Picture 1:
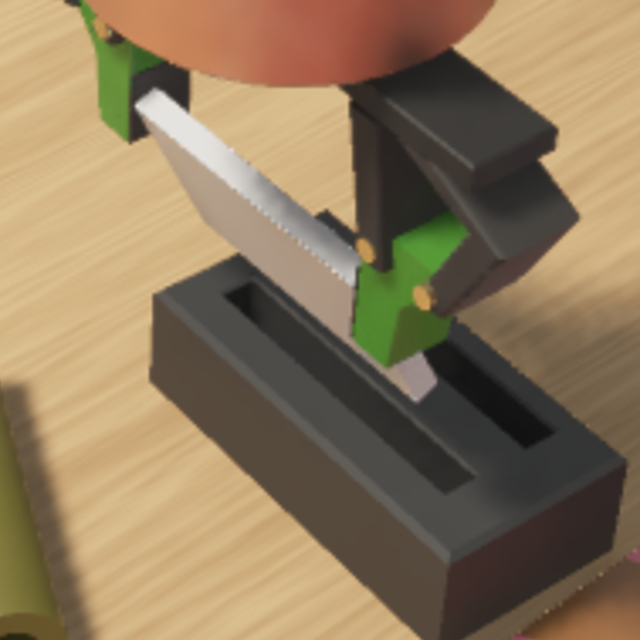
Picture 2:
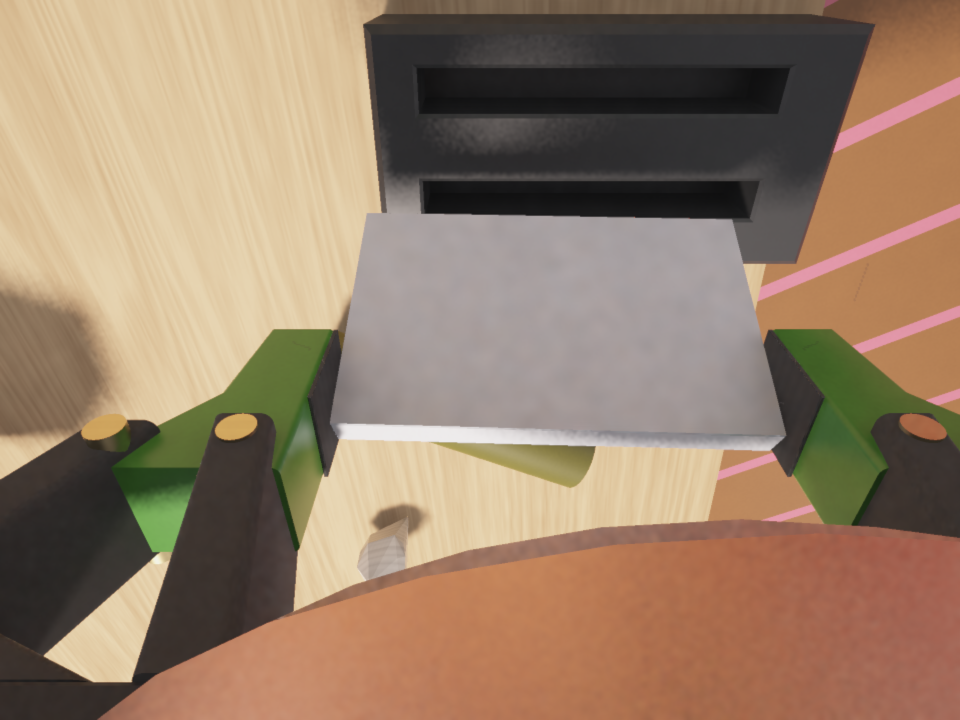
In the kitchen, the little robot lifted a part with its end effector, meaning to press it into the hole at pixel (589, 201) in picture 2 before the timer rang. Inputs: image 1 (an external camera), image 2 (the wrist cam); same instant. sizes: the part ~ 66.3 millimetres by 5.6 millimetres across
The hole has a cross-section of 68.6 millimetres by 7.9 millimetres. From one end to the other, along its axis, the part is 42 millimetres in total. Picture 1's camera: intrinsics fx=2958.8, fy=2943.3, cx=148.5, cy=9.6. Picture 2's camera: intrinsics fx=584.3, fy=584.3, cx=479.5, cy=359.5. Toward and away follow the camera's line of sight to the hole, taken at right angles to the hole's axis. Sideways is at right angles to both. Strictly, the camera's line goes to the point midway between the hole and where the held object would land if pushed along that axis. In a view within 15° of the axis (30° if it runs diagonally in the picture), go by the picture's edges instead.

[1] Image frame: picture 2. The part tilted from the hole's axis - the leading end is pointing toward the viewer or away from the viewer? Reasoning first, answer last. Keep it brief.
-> Leading end at (546, 226)
30 mm back along its center line: (551, 365)
If it were straight, that would be at (566, 304)
The difference has a component of 63.5 px away from the viewer
At about 5.56 px/mm, that's 63.5 / 5.56 = 11.4 mm
Its back end leans asin(11.4 / 30) = 22° that way, so its leading end points toward the viewer
Answer: toward
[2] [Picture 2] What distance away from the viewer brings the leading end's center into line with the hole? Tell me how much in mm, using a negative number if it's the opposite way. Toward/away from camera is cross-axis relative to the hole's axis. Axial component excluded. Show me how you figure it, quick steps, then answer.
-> Picture 2: leading end at (546, 226), hole at (589, 201)
Picture 1: leading end at (316, 299), hole at (345, 380)
Let g be the gap along the axis, d the offset away from picture 2's camera, and s the offset to the right in picture 2
s ≈ -9.4 mm
In picture 2 it looks 0.5 mm out along the axis: 0.37 g + 0.93 d + 0.09 s = 0.5
In picture 1 it looks 15.2 mm out along the axis: 0.72 g - 0.64 d - 0.27 s = 15.2
Solving: g = 13.9 mm, d = -4.1 mm
Answer: +4.1
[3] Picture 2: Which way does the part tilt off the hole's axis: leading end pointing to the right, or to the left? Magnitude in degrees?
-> right, 11°
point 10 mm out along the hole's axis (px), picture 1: (348, 343)
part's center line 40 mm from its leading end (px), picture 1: (254, 189)
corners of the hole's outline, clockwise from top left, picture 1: (222, 292), (252, 277), (476, 474), (445, 492)
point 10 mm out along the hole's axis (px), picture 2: (597, 218)
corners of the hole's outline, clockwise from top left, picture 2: (422, 182), (761, 182), (751, 219), (424, 219)
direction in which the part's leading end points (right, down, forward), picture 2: [0.03, -0.86, 0.51]
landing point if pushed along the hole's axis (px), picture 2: (540, 200)
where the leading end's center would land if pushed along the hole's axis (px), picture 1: (312, 351)
